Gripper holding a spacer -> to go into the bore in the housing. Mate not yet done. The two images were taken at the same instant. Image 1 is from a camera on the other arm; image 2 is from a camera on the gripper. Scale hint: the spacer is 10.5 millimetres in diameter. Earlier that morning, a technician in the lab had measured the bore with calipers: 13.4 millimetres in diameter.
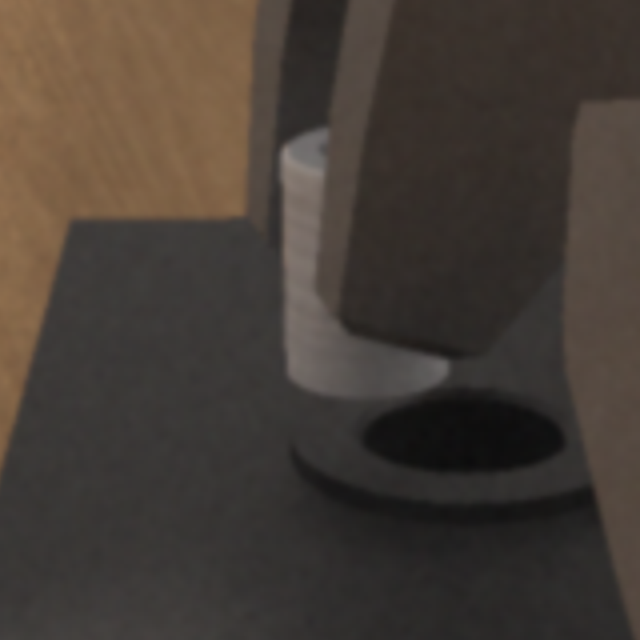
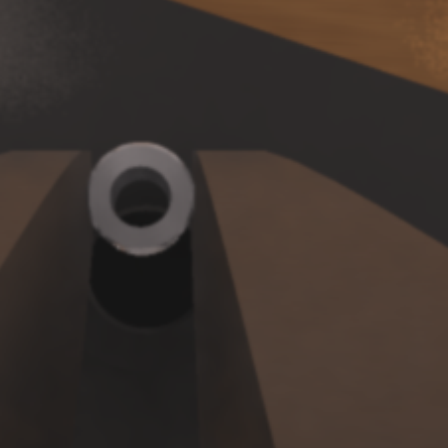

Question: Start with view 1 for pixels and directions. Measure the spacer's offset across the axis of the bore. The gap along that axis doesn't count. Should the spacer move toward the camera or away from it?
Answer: away

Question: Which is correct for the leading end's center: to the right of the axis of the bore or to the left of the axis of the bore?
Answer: Left

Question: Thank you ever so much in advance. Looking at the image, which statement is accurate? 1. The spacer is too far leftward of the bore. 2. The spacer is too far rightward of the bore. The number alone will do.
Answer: 1

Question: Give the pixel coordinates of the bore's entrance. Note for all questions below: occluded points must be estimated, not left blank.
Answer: x=463, y=429

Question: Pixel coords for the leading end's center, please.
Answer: x=367, y=367

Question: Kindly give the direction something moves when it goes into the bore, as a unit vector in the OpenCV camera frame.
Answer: [0.05, 0.94, 0.34]

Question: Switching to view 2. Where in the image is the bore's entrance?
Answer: x=146, y=269

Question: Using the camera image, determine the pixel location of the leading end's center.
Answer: x=142, y=206

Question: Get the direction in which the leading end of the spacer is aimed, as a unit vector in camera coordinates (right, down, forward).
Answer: [-0.01, 0.07, 1.00]

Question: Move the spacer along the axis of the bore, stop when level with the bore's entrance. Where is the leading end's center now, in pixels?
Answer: x=142, y=209

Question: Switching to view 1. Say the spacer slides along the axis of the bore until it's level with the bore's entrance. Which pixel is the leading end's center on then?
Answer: x=368, y=445
